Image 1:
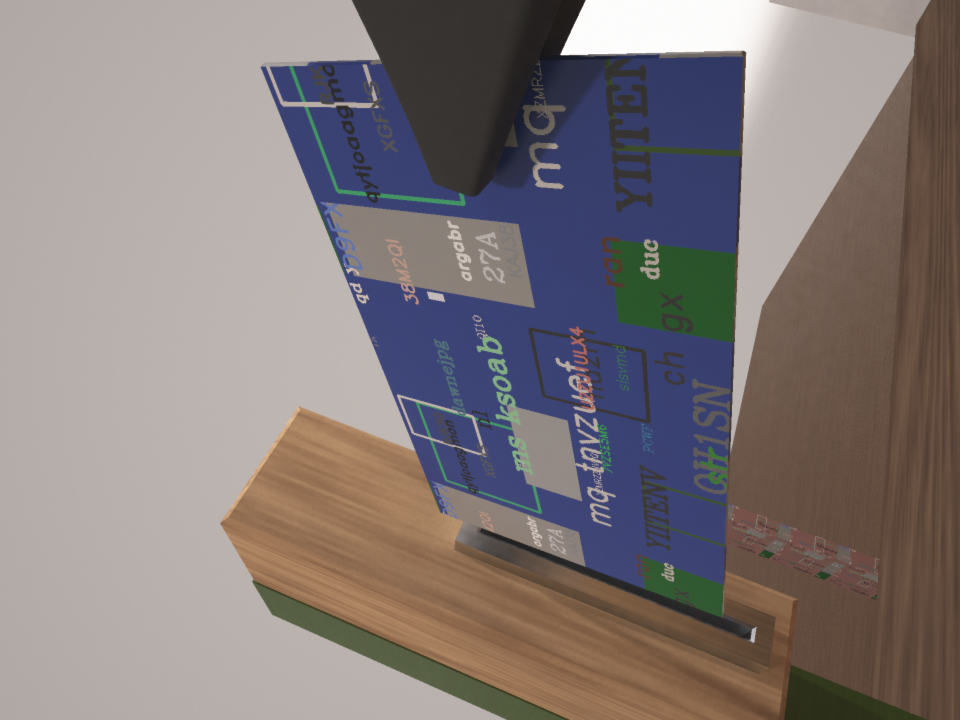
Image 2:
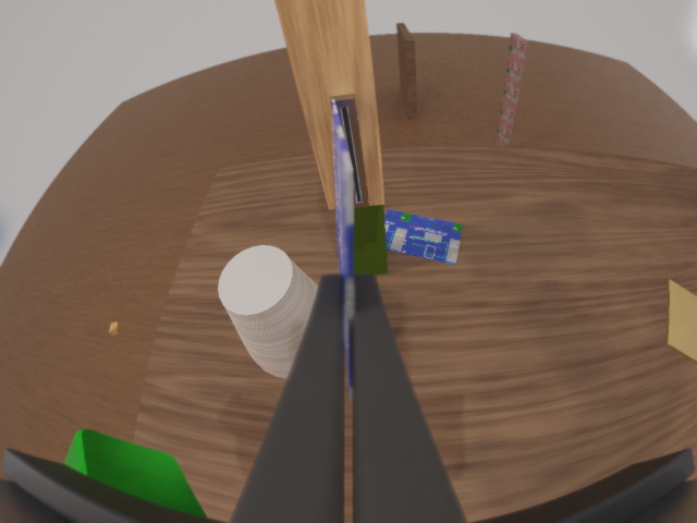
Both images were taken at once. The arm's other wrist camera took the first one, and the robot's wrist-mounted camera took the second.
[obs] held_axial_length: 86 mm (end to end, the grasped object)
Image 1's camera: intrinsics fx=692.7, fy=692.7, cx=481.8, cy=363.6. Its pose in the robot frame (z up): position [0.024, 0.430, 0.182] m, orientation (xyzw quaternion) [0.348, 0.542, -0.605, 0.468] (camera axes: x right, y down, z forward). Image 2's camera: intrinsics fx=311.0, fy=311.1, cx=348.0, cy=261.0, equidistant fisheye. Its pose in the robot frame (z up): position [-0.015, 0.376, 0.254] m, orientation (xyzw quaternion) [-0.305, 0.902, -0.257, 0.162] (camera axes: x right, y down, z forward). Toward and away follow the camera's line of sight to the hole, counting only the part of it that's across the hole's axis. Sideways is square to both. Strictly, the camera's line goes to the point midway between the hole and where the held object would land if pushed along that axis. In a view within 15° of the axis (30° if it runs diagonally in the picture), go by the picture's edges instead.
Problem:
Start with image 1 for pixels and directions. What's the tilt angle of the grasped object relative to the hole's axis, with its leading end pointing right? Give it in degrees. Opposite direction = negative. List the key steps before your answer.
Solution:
Leading end at (566, 557)
50 mm back along its center line: (518, 342)
If it were straight, that would be at (634, 403)
The difference has a component of 135.5 px left
At about 8.05 px/mm, that's 135.5 / 8.05 = 16.8 mm
Its back end leans asin(16.8 / 50) = 20° that way, so its leading end points right
Answer: 20
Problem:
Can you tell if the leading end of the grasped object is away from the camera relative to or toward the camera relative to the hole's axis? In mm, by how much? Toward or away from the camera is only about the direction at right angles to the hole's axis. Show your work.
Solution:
Image 1: leading end at (566, 557), hole at (612, 578)
Image 2: leading end at (335, 165), hole at (352, 160)
Let g be the gap along the axis, d the offset away from image 1's camera, and s the offset to the right in image 1
s ≈ -8.9 mm
In image 1 it looks -1.6 mm out along the axis: 0.4 g + 0.91 d + 0.07 s = -1.6
In image 2 it looks 1.6 mm out along the axis: 0.6 g + 0.06 d + 0.8 s = 1.6
Solving: g = 15.3 mm, d = -7.8 mm
Answer: 7.8 mm toward
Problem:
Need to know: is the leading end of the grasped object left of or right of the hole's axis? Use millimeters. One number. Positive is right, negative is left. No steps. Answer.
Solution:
-8.9
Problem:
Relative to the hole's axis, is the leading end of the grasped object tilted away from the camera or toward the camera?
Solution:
Toward
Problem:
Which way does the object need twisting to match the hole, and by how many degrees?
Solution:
Counterclockwise, 8°
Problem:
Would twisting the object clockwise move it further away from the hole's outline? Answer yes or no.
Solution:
Yes
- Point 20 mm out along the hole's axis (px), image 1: (637, 538)
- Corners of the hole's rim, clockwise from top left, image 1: (485, 521), (751, 627), (750, 638), (481, 531)
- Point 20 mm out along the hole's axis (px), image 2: (353, 188)
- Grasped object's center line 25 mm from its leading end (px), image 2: (337, 187)
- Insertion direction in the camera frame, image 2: [-0.01, -0.82, 0.57]
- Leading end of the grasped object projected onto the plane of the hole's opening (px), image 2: (335, 144)
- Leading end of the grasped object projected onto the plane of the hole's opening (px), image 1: (554, 586)
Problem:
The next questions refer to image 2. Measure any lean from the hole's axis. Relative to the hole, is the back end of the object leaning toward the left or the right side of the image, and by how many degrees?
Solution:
Toward the right side, 3 degrees
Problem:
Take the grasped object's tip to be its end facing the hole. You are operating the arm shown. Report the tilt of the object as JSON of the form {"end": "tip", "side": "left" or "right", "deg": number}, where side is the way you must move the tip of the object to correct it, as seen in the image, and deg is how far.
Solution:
{"end": "tip", "side": "right", "deg": 3}
